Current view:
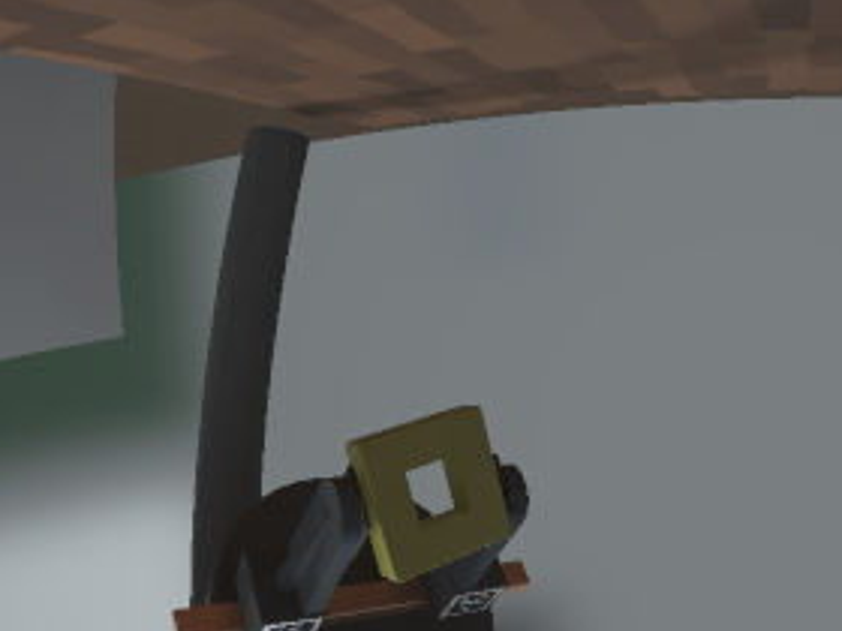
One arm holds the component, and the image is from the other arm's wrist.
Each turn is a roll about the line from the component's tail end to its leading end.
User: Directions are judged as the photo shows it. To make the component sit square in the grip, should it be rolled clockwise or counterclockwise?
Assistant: clockwise
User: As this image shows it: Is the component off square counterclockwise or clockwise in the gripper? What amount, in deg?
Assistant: 13° counterclockwise
